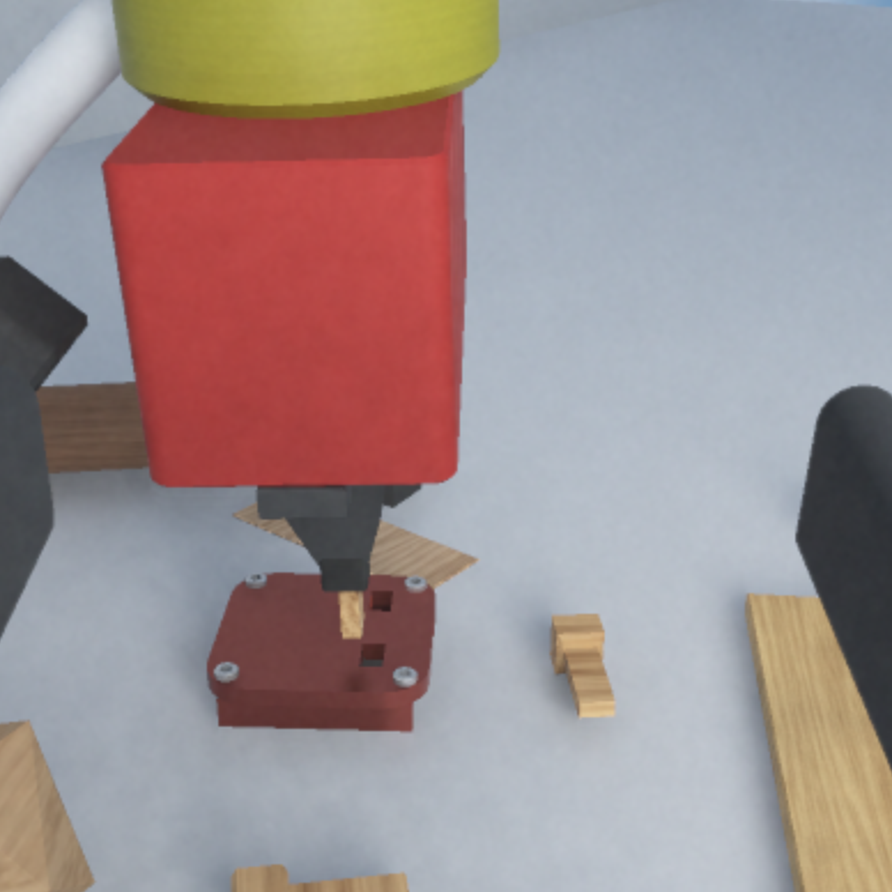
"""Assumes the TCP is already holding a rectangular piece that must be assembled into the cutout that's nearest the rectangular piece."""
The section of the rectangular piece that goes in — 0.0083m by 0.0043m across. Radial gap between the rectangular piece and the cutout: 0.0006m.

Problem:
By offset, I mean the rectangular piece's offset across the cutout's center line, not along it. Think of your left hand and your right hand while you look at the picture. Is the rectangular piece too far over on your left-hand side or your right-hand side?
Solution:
It's too far over on the left-hand side.

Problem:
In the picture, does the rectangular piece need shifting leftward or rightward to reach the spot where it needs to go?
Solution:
It needs shifting rightward.

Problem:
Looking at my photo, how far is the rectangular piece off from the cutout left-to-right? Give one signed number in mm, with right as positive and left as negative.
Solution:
-4.3 mm
